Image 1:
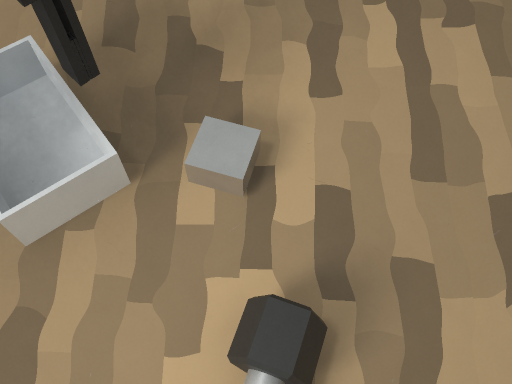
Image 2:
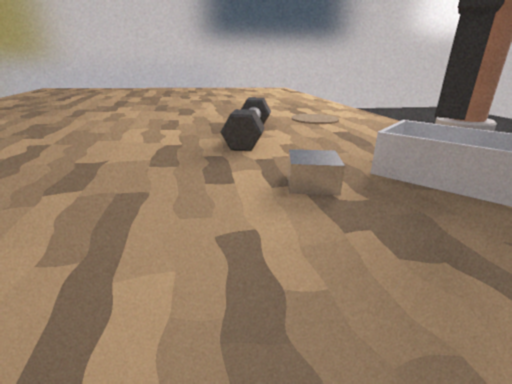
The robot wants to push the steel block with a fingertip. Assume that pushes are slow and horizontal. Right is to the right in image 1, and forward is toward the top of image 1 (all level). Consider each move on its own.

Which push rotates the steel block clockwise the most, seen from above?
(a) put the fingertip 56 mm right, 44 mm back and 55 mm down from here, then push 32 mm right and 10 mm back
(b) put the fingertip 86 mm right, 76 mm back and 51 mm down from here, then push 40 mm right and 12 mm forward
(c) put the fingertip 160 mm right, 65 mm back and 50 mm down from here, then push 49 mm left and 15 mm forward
(c)

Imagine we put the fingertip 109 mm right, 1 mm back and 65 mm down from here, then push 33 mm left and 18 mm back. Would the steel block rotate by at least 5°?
Yes.

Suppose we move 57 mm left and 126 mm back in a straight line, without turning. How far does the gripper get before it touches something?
All the way

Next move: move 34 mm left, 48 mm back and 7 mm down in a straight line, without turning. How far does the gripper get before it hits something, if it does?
All the way

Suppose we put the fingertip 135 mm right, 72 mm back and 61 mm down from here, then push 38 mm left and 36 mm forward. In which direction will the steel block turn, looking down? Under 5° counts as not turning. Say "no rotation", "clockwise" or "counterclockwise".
clockwise

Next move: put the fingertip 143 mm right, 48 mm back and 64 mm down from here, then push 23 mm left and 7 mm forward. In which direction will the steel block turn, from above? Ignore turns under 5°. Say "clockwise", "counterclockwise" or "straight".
straight
